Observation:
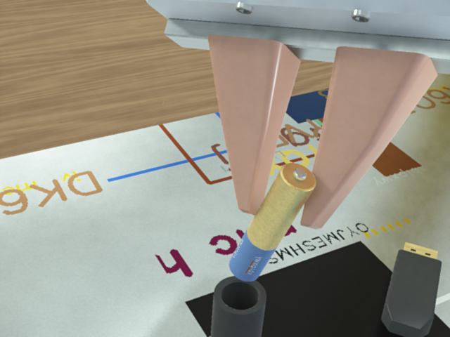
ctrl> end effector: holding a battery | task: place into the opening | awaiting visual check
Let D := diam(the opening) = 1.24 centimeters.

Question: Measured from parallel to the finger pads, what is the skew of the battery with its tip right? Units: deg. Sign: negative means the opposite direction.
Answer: -27.8
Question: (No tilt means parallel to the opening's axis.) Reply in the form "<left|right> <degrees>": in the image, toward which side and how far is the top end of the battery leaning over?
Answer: right 16.1
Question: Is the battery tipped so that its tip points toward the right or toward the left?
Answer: Its tip points toward the left.
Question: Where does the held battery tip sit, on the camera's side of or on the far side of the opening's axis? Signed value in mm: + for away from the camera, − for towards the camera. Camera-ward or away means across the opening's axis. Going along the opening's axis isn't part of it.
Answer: +1.0
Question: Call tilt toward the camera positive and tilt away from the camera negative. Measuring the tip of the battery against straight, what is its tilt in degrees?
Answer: -7.9°
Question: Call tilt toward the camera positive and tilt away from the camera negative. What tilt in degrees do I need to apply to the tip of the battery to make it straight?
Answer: +7.9°
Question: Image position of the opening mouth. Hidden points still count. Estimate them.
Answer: x=240, y=294
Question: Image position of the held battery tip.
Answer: x=244, y=268
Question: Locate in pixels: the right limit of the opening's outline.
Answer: x=259, y=296
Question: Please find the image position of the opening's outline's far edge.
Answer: x=241, y=281
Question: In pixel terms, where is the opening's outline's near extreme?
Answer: x=238, y=308
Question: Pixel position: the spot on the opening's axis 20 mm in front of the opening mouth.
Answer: x=244, y=248
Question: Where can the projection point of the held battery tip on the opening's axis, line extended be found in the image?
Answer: x=242, y=270
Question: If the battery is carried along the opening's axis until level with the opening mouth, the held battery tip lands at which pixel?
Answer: x=241, y=292
